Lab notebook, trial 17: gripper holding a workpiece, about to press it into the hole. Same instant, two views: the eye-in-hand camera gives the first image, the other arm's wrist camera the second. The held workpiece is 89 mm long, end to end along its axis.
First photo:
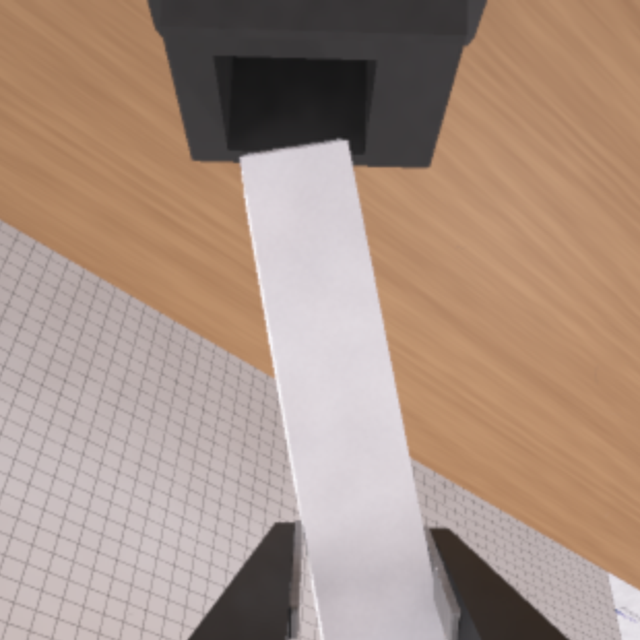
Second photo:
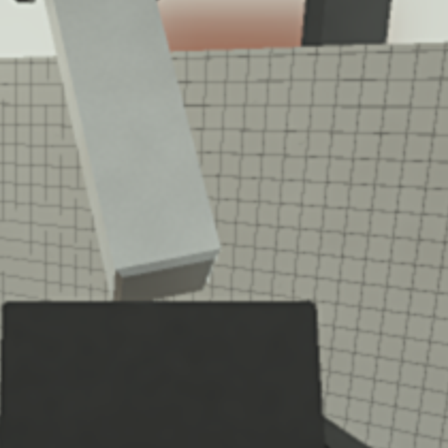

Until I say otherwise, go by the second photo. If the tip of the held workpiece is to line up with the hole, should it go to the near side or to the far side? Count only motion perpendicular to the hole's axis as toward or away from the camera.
Near side
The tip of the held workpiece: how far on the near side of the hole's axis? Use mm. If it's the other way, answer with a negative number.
-2.9
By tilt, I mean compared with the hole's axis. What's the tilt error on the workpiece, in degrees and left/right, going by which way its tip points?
12° right
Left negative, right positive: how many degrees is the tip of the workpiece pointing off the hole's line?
12°
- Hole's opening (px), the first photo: [295, 109]
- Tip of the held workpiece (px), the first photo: [293, 172]
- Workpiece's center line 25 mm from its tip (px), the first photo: [321, 326]
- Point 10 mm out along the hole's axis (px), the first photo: [293, 170]
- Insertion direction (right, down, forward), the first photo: [0.04, -0.99, 0.15]
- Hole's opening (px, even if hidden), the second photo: [167, 332]
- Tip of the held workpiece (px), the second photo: [165, 284]
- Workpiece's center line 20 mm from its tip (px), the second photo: [136, 166]
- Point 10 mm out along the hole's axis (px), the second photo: [165, 268]
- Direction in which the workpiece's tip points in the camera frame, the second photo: [0.21, 0.95, -0.22]
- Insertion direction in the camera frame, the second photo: [0.00, 0.98, -0.21]
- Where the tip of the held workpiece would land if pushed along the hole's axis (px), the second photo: [166, 337]
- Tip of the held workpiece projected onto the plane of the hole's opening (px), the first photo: [295, 121]
